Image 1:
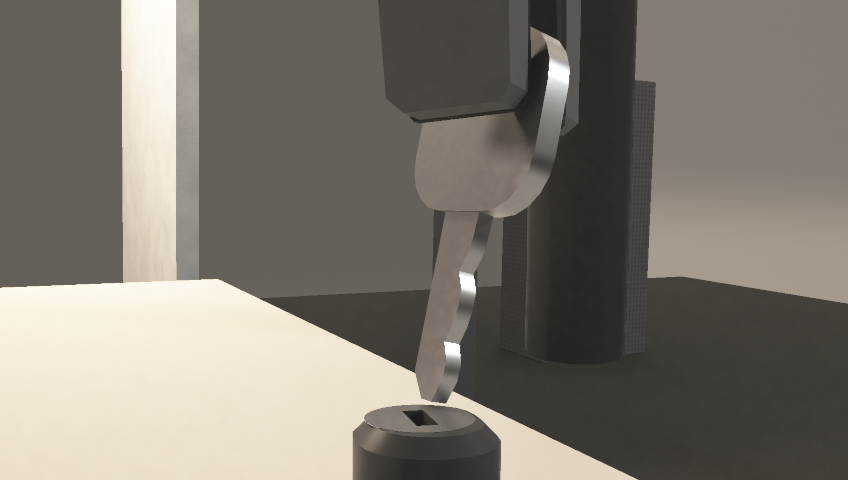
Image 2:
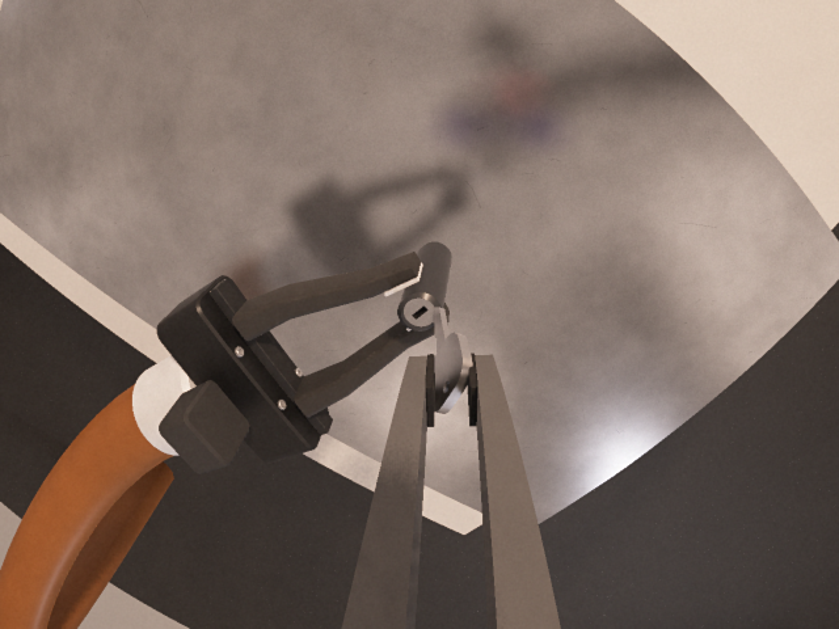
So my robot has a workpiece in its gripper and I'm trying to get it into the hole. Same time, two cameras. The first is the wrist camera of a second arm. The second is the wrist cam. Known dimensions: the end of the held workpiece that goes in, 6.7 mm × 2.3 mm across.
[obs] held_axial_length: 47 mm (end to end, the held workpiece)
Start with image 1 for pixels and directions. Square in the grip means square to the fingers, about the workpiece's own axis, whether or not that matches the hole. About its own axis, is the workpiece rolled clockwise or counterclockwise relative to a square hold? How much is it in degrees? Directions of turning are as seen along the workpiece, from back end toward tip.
28° clockwise

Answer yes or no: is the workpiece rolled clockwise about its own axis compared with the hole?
no

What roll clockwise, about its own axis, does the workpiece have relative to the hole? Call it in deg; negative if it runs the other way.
-21

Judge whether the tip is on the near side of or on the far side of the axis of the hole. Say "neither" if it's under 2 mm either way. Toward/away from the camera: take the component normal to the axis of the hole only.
far side

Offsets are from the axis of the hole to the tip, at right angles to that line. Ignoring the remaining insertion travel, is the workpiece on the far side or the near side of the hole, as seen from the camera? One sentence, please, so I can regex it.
It is on the far side.

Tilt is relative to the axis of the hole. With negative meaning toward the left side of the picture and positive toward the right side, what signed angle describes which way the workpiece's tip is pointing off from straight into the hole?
-10°

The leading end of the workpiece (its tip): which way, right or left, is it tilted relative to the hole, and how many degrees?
Left, 10°

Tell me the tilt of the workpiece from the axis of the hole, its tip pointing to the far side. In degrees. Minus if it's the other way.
-8

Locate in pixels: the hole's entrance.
(419, 418)

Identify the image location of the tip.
(433, 401)

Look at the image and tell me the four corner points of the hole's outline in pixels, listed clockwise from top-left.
(401, 411), (422, 410), (438, 425), (416, 426)

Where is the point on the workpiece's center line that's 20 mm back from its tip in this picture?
(464, 240)

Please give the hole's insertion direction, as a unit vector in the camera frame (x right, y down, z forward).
[-0.01, 1.00, 0.04]

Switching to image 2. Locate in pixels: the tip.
(437, 310)

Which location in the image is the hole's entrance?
(419, 312)

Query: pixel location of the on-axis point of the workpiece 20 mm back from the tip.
(443, 343)

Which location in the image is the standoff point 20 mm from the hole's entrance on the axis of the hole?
(412, 341)

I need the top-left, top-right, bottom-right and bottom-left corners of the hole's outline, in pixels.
(411, 315), (424, 305), (428, 309), (415, 319)

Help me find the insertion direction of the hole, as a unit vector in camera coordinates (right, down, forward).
[0.14, -0.51, 0.85]

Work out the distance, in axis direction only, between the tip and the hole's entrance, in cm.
0.04

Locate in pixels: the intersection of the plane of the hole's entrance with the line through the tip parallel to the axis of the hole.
(437, 309)

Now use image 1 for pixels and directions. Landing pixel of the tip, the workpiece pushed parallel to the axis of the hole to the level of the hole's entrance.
(433, 404)
